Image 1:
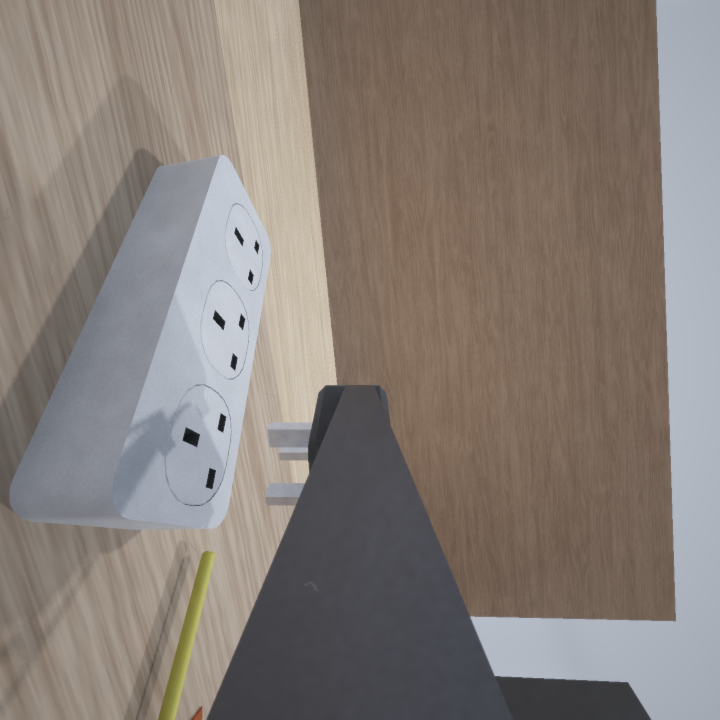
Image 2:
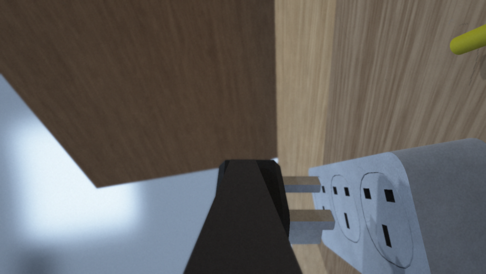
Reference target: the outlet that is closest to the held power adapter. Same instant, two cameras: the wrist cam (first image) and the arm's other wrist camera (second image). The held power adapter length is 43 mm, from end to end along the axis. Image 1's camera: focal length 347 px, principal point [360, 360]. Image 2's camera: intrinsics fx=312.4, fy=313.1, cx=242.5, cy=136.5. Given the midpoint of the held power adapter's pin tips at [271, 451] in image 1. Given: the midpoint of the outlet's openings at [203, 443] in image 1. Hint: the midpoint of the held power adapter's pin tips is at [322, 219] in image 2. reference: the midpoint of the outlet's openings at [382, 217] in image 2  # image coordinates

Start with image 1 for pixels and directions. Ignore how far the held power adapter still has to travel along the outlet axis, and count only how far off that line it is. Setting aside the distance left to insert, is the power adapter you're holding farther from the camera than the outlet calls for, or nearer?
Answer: Farther
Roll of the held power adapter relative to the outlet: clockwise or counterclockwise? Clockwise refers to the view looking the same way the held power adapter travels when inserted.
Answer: Clockwise
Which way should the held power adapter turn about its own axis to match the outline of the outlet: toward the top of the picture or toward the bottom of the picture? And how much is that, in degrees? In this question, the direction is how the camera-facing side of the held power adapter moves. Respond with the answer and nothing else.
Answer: Down, 35°
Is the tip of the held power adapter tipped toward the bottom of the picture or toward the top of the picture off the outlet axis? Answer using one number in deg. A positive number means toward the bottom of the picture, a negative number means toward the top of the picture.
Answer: -3
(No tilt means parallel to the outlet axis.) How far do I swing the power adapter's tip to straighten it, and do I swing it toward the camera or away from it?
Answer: 9°, away from the camera
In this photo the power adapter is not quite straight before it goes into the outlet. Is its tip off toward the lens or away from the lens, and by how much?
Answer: Toward the lens, 9°
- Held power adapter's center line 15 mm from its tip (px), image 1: [312, 451]
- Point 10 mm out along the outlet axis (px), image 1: [228, 441]
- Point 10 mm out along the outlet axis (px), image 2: [359, 221]
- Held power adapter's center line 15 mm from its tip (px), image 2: [286, 219]
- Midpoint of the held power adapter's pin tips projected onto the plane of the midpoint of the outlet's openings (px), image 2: [383, 208]
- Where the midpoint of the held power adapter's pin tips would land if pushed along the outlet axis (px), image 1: [207, 454]
